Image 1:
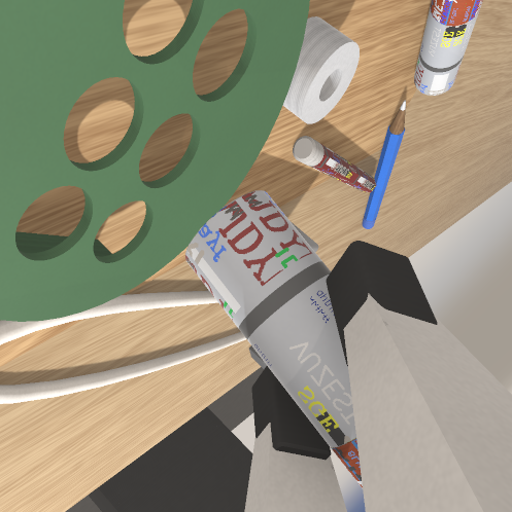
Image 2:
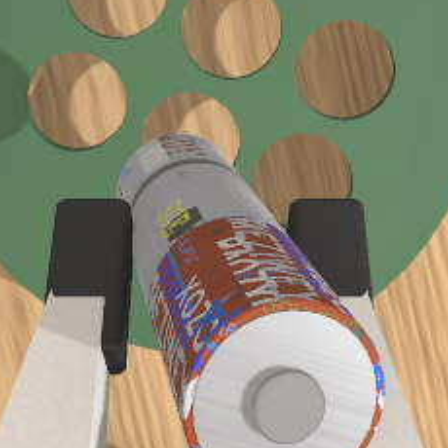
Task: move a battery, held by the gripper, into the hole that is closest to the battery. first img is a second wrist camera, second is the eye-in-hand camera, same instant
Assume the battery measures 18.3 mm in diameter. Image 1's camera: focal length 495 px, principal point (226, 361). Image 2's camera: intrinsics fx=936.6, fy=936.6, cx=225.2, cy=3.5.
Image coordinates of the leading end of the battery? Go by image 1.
(225, 227)
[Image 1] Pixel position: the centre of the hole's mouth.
(105, 127)
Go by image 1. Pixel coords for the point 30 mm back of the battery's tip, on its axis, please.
(331, 361)
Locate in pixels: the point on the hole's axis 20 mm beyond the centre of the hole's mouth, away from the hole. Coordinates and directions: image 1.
(174, 188)
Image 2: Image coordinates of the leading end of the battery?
(175, 190)
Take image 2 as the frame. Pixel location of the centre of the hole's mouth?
(189, 142)
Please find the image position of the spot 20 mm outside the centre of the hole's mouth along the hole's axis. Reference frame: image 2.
(185, 169)
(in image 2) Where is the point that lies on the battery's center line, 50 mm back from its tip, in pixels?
(248, 329)
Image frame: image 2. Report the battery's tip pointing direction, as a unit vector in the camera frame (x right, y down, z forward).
[-0.20, -0.09, 0.98]
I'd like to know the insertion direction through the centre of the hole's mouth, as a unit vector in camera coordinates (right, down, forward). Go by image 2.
[-0.01, -0.08, 1.00]
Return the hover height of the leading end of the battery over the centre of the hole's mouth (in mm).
33 mm
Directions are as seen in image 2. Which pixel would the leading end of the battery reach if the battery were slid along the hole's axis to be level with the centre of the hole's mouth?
(184, 142)
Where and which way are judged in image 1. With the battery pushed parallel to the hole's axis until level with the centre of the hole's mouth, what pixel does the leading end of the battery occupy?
(106, 121)
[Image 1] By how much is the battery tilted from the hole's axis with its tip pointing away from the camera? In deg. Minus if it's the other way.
-5.8
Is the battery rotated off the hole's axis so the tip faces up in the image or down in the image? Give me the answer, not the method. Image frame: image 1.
Up
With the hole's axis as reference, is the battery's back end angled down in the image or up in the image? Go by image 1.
Down
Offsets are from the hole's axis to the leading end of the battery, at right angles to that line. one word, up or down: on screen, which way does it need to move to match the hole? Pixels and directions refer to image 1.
down
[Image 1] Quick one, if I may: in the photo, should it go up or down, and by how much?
Down, 1 mm
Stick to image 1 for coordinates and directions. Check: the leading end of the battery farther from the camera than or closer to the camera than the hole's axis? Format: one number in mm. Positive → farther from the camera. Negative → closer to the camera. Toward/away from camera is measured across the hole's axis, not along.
-1
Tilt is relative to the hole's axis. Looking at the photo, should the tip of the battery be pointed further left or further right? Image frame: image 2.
It should be pointed further right.
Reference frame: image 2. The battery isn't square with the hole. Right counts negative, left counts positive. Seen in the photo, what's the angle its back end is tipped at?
-11.2°
